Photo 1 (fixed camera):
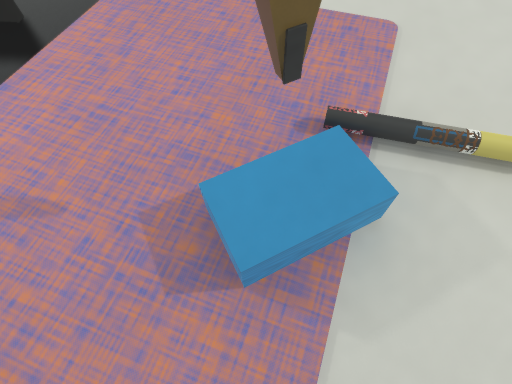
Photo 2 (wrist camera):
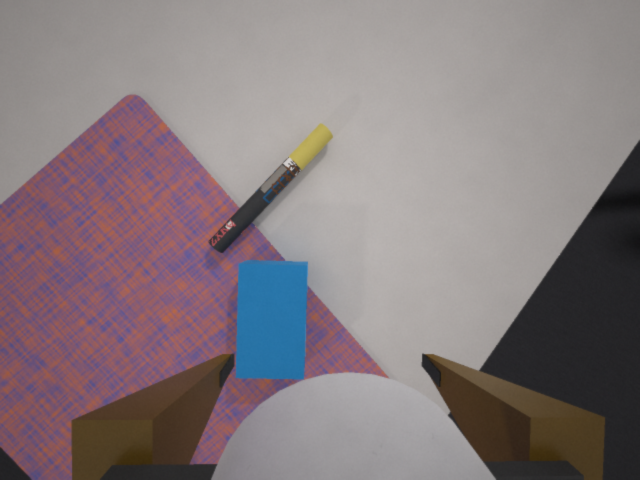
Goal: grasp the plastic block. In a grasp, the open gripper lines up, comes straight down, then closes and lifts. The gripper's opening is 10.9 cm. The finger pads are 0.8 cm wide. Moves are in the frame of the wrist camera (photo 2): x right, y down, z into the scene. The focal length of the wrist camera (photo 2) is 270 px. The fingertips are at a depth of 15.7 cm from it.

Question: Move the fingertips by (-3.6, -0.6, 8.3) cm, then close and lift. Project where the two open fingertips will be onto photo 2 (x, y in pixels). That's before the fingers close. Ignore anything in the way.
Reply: (223, 311) and (346, 311)

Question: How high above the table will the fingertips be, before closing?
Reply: 0.7 cm

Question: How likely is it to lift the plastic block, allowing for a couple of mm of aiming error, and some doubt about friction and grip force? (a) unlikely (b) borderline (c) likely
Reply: c
